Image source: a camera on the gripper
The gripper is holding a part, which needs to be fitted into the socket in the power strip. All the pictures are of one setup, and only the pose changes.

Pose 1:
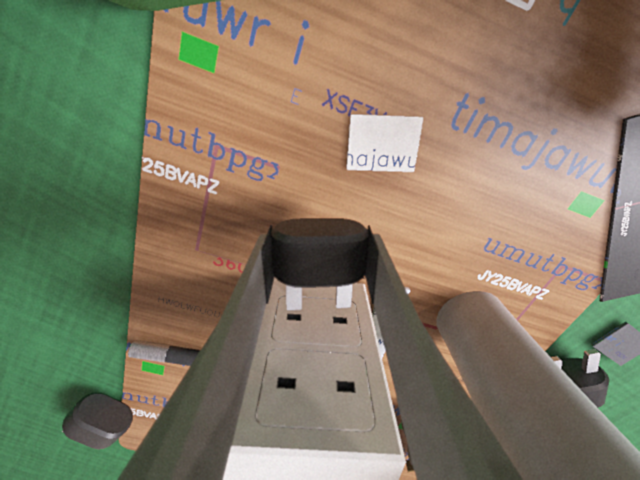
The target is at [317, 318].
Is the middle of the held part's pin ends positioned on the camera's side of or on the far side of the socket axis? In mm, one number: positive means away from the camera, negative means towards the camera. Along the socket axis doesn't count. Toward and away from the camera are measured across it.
-4
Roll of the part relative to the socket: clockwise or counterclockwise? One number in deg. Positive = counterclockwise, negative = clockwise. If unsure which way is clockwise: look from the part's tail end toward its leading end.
6
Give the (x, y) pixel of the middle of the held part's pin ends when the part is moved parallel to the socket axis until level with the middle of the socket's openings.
[316, 324]
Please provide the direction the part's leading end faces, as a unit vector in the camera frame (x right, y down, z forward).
[-0.02, 0.92, 0.40]
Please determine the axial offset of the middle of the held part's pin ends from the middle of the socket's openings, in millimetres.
11

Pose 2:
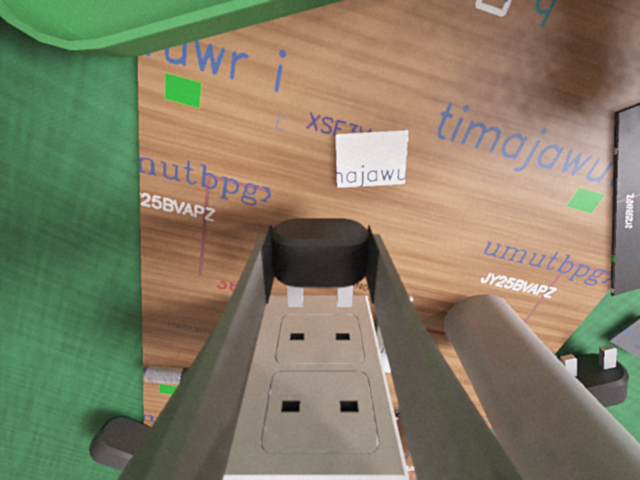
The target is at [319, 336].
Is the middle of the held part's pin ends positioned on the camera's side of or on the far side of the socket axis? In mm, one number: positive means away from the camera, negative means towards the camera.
0
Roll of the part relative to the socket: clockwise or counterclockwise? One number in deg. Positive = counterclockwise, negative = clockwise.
0
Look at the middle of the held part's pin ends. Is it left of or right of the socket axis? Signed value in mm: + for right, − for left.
0
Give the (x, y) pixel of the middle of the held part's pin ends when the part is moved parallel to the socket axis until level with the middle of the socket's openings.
[319, 336]
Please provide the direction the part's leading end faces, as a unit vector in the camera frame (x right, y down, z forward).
[0.00, 0.89, 0.45]
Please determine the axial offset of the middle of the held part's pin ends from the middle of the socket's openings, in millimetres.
19

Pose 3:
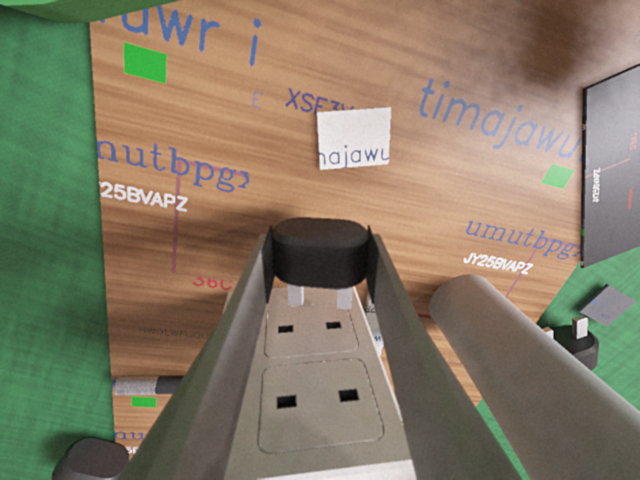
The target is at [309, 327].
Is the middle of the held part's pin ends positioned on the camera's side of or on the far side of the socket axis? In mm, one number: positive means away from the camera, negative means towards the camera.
3
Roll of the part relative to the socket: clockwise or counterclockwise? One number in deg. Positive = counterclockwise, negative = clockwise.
-14
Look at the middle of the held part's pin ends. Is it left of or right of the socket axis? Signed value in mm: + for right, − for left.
5
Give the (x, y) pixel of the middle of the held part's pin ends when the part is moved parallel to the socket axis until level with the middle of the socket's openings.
[320, 321]
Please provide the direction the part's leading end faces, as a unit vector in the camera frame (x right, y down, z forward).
[0.00, 0.89, 0.45]
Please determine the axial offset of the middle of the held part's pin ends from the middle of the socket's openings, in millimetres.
10

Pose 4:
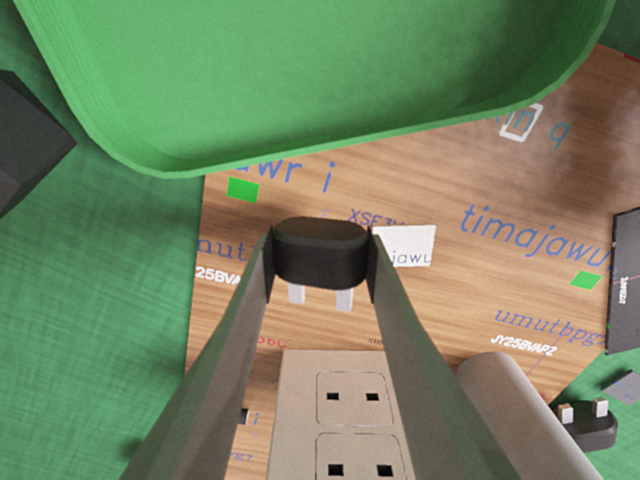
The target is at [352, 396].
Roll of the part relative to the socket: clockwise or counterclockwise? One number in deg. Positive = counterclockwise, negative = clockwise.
-14
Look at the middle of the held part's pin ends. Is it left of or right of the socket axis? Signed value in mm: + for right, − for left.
-19
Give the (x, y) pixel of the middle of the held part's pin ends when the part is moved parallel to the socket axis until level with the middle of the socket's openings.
[317, 395]
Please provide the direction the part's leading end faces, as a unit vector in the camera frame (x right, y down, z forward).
[0.00, 0.89, 0.45]
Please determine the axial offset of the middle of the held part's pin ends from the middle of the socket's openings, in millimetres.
64

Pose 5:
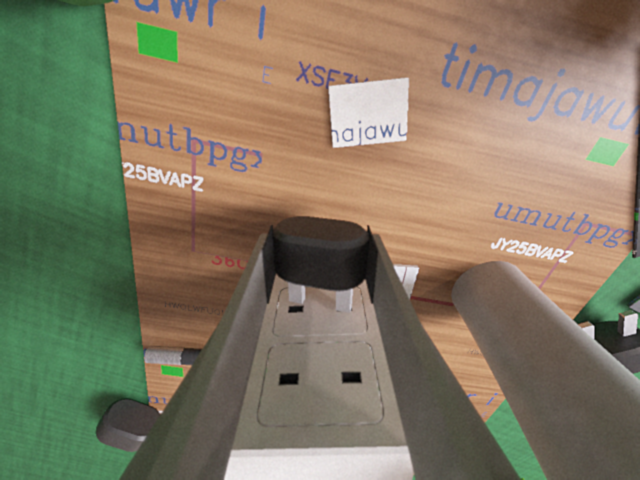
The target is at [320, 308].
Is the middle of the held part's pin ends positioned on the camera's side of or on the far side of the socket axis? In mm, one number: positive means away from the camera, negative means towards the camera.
0
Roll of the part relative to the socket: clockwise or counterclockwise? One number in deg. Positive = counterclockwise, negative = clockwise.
-17
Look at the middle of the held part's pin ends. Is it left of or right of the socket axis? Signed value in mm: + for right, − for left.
0
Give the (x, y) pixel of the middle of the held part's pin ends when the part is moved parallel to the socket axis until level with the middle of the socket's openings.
[320, 307]
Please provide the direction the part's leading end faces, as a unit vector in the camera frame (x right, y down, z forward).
[0.00, 0.89, 0.45]
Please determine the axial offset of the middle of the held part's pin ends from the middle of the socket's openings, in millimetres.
2

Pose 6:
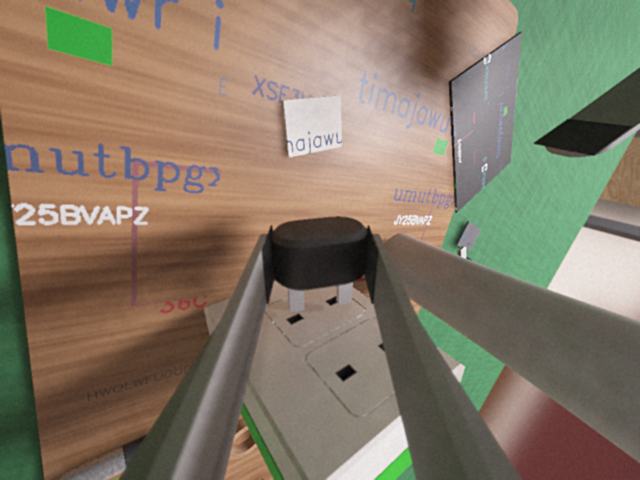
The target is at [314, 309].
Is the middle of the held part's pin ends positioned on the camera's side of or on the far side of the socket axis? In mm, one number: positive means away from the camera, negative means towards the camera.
-4
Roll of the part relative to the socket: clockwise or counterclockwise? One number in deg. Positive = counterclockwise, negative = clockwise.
-23
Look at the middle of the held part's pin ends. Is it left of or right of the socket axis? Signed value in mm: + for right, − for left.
3
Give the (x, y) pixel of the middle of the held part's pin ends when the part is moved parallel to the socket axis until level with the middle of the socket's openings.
[320, 314]
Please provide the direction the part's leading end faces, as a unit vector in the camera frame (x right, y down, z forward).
[0.01, 0.90, 0.43]
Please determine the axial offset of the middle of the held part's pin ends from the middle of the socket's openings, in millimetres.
5

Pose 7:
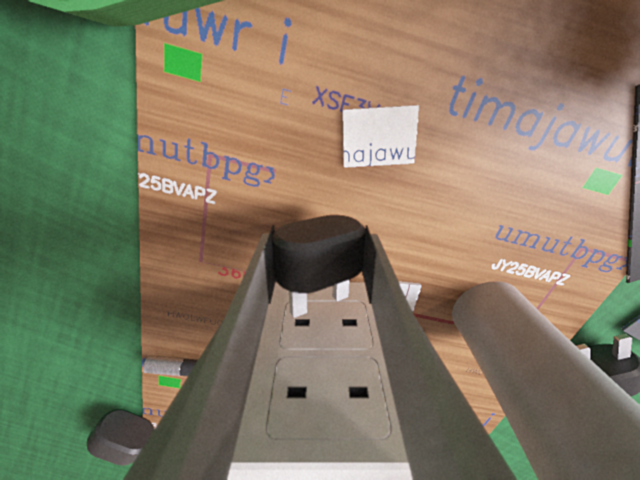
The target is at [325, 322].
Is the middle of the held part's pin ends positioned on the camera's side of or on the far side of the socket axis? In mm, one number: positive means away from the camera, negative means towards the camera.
1
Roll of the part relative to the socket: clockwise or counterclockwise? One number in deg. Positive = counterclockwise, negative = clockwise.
31
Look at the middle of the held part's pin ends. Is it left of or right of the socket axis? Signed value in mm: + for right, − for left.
-3
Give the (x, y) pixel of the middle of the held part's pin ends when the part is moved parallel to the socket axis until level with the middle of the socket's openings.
[319, 320]
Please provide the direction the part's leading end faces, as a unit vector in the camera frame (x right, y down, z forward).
[0.00, 0.90, 0.44]
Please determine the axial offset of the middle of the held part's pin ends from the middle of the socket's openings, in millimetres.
9

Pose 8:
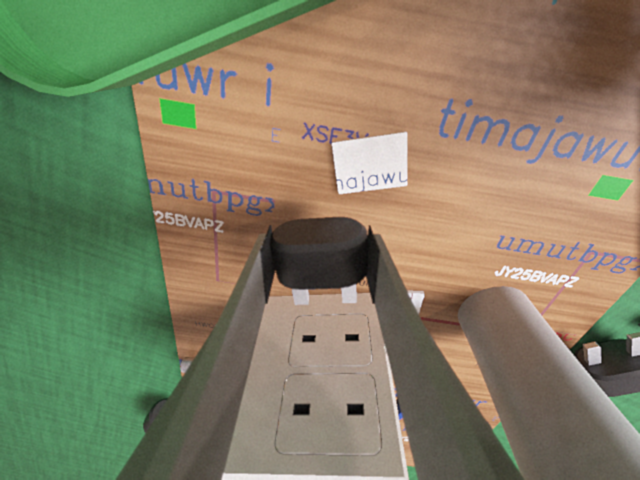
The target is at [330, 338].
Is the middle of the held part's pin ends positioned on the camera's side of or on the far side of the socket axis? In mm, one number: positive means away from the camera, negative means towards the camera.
0
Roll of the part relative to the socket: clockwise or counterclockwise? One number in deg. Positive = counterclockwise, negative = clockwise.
0
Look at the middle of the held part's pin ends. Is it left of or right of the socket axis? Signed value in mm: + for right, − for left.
0
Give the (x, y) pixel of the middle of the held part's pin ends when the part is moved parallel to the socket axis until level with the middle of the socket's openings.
[330, 338]
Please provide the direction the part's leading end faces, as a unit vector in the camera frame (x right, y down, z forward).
[0.10, 0.84, 0.53]
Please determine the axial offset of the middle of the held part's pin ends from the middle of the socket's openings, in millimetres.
25
